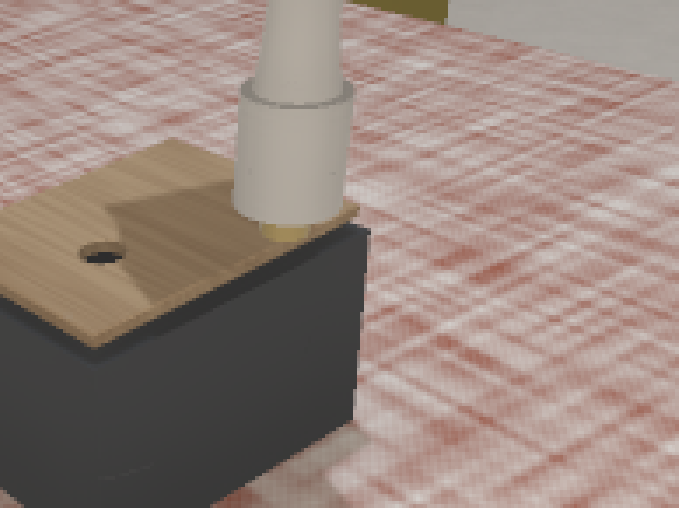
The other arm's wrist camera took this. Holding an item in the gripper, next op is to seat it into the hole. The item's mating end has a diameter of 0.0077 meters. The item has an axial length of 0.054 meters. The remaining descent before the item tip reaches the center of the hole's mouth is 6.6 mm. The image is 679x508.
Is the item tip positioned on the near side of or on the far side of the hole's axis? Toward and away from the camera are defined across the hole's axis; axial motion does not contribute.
near side
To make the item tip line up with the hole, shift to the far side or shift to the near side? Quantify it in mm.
6.9 mm to the far side
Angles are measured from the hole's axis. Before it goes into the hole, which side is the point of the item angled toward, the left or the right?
It's angled toward the left.
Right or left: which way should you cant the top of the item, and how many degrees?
Left, 2 degrees
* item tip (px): x=284, y=231
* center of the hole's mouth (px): x=102, y=251
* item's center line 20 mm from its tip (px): x=295, y=110
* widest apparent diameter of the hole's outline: 50 px
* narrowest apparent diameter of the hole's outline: 23 px
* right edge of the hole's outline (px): x=127, y=251
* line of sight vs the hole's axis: 62°
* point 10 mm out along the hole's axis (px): x=100, y=198
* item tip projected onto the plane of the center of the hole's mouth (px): x=282, y=268
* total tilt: 2°
